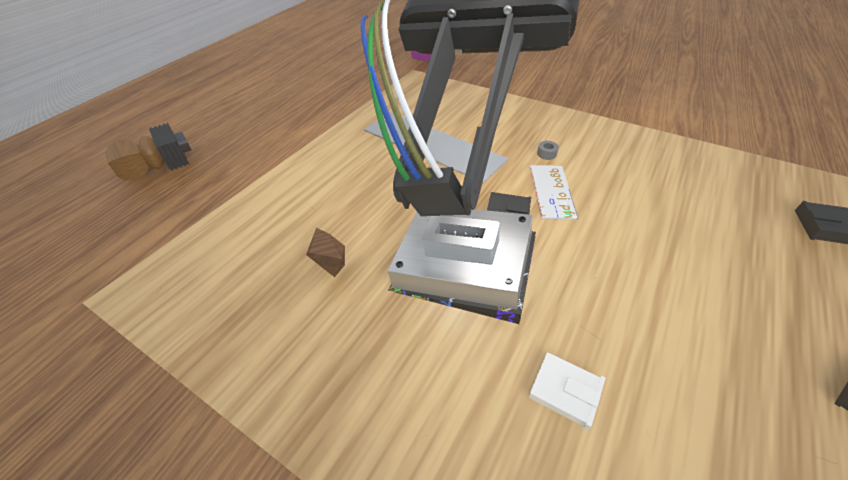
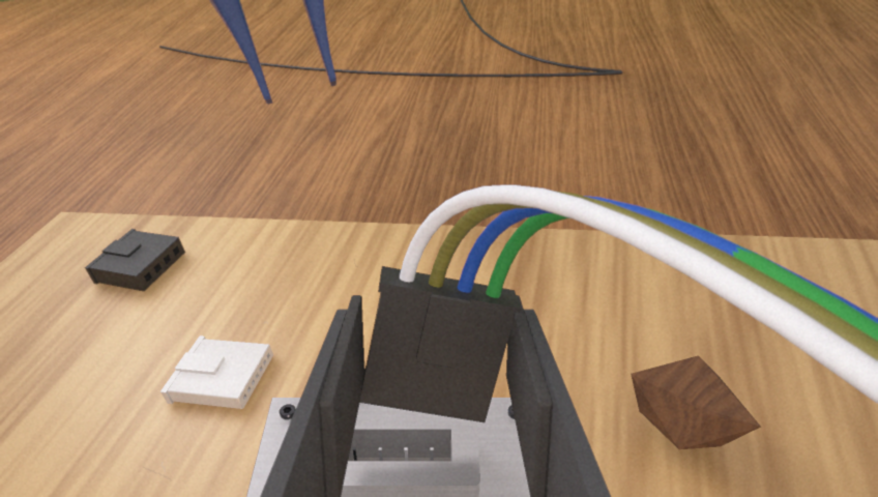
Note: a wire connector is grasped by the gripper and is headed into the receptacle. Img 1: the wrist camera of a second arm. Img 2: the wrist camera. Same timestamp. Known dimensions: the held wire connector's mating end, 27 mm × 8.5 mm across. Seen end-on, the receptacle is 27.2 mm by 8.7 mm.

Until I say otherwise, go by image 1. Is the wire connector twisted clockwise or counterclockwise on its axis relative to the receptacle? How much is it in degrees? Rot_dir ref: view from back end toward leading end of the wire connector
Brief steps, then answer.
Across its leading end, its midline runs from (422, 210) to (469, 207)
Matched to the receptacle, that would run from (422, 210) to (469, 207)
So it's rolled about 0°
Answer: 0°
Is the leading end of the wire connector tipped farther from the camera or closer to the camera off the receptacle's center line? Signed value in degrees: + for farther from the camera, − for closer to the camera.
12
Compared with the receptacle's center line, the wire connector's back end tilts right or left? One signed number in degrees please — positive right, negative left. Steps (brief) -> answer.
Leading end at (445, 209)
20 mm back along its center line: (429, 186)
If it were straight, that would be at (440, 178)
The difference has a component of 11.9 px left
At about 2.04 px/mm, that's 11.9 / 2.04 = 5.8 mm
Its back end leans asin(5.8 / 20) = 17° that way, so its leading end points right
Answer: -17
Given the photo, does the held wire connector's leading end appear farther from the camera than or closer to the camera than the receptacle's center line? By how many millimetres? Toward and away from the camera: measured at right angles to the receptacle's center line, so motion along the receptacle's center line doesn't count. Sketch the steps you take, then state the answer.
Image 1: leading end at (445, 209), receptacle at (460, 230)
Image 2: leading end at (422, 402), receptacle at (392, 444)
Let g be the gap along the axis, d the offset away from image 1's camera, and s the offset to the right in image 1
s ≈ -6.7 mm
In image 1 it looks 12.2 mm out along the axis: 0.73 g + 0.69 d + 0.01 s = 12.2
In image 2 it looks 8.2 mm out along the axis: 0.59 g - 0.79 d - 0.19 s = 8.2
Solving: g = 14.7 mm, d = 2.2 mm
Answer: 2.2 mm farther
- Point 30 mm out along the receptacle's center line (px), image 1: (455, 186)
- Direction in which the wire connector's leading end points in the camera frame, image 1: [0.42, 0.48, 0.77]
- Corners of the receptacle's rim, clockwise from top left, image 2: (336, 429), (451, 429), (452, 461), (331, 461)
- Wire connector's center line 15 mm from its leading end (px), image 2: (436, 342)
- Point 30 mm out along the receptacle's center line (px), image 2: (386, 353)
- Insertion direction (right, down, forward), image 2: [0.00, 0.80, 0.60]
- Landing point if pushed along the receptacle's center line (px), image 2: (423, 444)
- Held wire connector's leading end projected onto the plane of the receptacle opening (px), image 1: (447, 229)
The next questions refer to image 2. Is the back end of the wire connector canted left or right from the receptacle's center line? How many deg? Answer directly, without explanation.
13° right
